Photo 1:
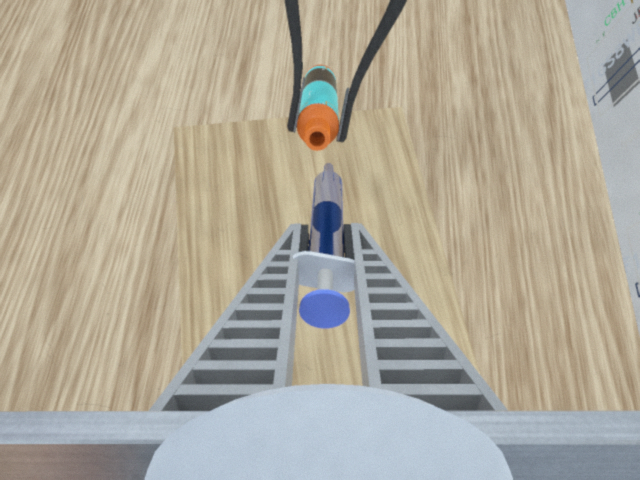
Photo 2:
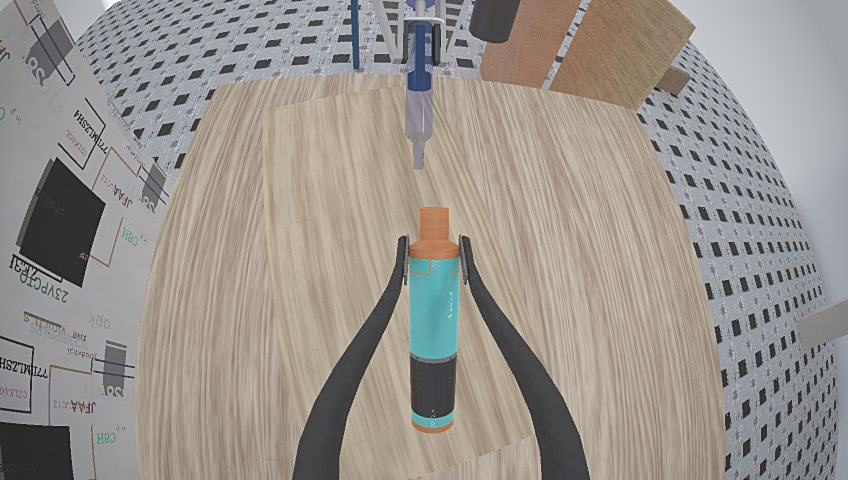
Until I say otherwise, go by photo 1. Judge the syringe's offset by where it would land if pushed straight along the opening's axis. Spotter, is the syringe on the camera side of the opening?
No
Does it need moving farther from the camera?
No.
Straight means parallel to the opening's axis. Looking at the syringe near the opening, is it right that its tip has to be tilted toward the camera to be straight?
No
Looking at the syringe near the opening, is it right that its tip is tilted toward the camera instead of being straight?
Yes
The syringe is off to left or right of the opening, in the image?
Right
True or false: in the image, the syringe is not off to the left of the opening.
True
